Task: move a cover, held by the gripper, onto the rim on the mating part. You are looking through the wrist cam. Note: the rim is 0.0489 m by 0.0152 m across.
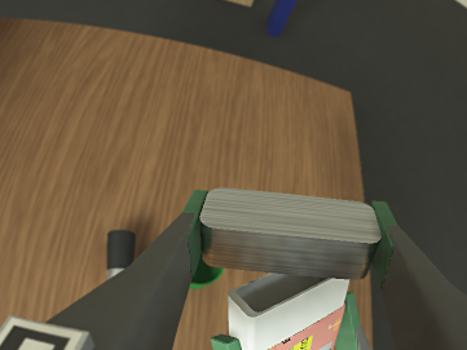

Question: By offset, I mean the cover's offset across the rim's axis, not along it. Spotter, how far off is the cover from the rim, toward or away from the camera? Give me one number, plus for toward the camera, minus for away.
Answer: +1.8 mm
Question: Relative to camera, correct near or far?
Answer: Far
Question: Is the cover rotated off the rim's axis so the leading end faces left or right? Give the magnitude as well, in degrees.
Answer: 3.1° left
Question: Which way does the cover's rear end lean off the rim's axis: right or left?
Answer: right
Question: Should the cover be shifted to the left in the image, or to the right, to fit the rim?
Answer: It should be shifted to the right.
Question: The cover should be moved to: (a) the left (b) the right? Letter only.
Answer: b
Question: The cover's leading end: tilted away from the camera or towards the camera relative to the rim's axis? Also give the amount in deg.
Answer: 7.5° away
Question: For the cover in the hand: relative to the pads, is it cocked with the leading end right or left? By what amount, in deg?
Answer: 2.7° left
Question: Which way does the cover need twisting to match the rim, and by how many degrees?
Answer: Counterclockwise, 39.4°
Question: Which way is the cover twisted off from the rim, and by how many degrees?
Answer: Clockwise, 39.4°
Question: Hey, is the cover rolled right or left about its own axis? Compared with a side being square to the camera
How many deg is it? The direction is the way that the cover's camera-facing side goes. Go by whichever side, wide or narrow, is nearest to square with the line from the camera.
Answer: 5.6° right
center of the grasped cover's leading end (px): (286, 252)
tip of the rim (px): (294, 278)
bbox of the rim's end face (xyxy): [225, 247, 355, 319]
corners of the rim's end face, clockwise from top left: (225, 292), (328, 247), (355, 265), (250, 319)
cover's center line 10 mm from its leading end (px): (290, 229)
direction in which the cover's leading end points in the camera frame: [-0.08, 0.77, 0.63]
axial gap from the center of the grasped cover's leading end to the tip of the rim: 12.6 mm
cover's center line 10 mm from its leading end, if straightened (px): (288, 226)
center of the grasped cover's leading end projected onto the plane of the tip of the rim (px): (283, 280)
